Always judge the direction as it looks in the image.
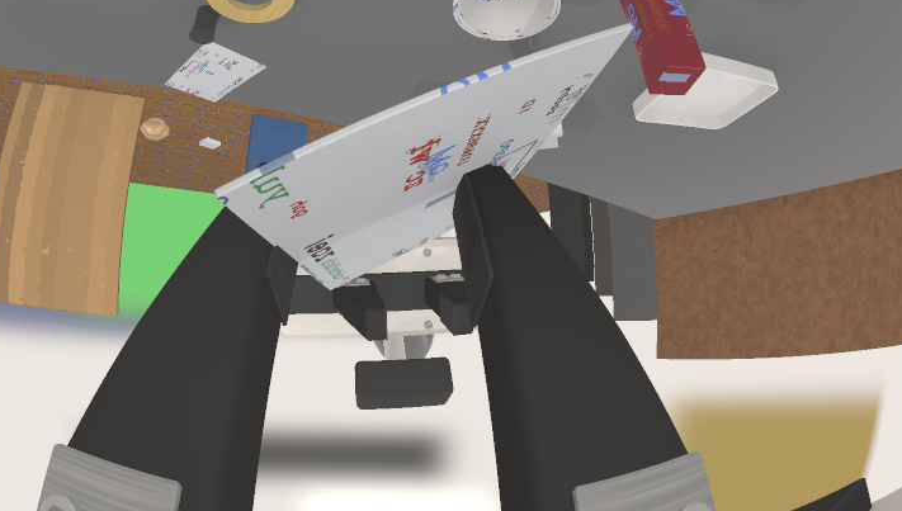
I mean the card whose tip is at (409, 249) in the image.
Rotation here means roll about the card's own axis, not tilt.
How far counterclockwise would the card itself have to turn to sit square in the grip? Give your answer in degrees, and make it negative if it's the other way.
-28
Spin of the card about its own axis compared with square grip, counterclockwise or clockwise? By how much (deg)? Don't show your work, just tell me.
counterclockwise, 28 degrees
